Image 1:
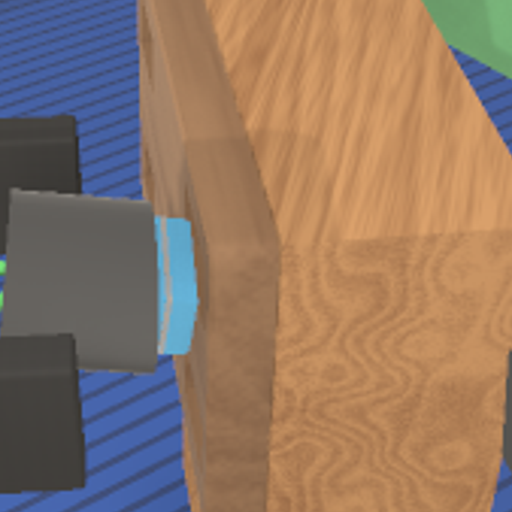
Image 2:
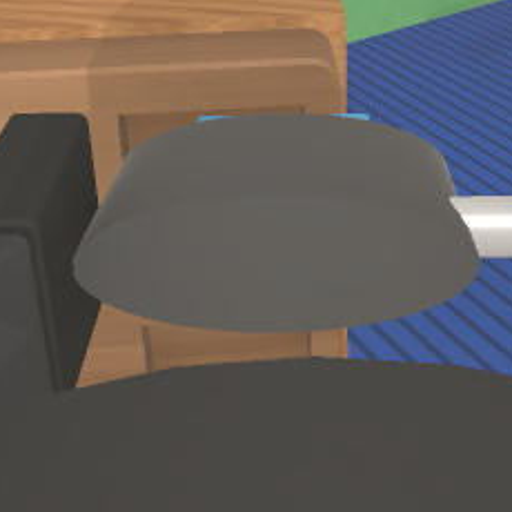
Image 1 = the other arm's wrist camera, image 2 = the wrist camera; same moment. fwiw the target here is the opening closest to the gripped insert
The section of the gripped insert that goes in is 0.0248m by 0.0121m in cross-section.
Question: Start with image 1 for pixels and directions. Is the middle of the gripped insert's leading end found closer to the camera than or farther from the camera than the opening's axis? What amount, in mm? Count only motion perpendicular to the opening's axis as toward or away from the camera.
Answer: 9.1 mm closer

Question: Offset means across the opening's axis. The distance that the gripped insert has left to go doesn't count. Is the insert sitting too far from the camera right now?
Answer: No

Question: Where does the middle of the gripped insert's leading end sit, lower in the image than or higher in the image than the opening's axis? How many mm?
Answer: 5.6 mm lower

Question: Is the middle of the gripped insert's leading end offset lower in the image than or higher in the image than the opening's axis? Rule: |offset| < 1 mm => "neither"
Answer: lower

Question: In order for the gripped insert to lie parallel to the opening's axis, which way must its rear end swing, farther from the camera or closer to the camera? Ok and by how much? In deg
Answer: 1° farther

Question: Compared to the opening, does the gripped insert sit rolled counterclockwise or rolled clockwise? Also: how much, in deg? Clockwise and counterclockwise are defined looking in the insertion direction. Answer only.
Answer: 1° clockwise

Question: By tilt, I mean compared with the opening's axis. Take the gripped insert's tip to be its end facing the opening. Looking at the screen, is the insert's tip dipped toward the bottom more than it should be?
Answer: Yes

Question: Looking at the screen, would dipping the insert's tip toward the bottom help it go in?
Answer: No

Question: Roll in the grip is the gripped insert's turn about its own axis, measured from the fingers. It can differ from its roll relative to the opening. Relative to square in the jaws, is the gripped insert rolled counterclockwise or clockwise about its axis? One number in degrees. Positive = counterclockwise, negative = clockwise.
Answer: 0

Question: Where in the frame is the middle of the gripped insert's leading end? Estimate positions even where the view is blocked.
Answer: [189, 285]

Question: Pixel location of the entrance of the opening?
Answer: [194, 255]

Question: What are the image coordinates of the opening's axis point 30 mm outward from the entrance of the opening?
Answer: [35, 266]

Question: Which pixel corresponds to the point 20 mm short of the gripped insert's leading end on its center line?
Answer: [79, 277]

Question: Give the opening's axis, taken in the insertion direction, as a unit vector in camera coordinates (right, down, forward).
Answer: [0.99, -0.08, 0.12]

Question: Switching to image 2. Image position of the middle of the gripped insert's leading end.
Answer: [284, 150]

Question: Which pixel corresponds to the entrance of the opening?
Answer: [214, 153]

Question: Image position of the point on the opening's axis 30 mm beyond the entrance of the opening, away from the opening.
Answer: [206, 280]

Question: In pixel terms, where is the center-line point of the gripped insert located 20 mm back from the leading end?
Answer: [280, 211]

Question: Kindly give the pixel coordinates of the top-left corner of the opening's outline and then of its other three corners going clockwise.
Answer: [117, 114], [304, 104], [306, 190], [127, 200]

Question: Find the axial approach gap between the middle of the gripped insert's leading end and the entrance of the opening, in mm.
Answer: 2.3

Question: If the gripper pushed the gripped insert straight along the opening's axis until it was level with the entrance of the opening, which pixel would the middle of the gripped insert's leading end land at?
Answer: [284, 143]

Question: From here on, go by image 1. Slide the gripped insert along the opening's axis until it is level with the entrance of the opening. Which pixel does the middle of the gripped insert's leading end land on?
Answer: [202, 284]

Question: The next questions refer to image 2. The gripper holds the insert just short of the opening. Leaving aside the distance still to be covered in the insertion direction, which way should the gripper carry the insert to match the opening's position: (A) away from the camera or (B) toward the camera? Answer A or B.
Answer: A

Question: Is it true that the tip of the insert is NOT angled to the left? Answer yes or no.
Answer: yes

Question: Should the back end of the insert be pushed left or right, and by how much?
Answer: Right, 4°
